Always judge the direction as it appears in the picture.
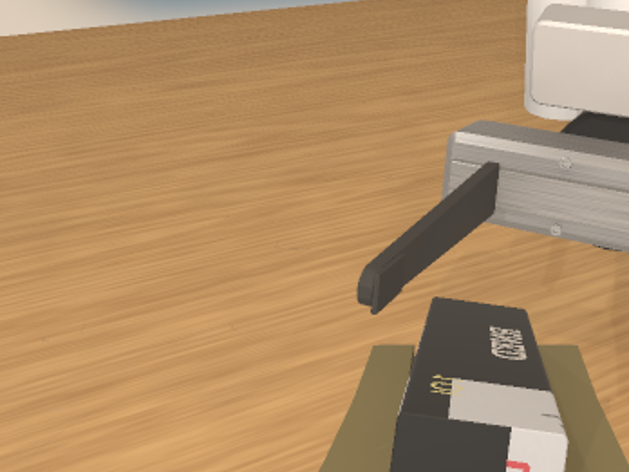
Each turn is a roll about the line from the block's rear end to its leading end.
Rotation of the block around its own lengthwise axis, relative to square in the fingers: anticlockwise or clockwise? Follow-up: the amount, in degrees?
Clockwise, 8°
